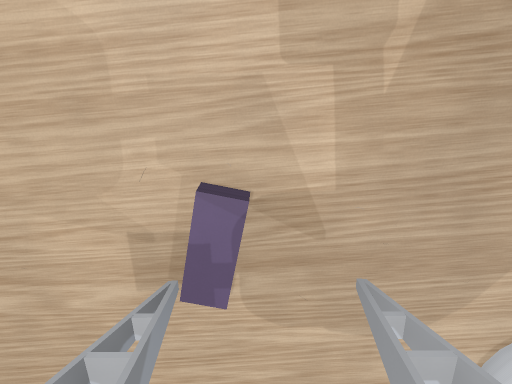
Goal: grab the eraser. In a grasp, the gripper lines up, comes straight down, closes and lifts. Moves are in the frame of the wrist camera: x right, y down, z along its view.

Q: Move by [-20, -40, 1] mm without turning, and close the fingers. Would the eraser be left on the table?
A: Yes.

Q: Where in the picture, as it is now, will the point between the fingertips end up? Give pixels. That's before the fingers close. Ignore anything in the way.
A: [218, 184]

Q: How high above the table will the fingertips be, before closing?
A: 9 mm

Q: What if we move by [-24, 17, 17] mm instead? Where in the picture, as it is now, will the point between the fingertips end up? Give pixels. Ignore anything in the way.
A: [213, 309]
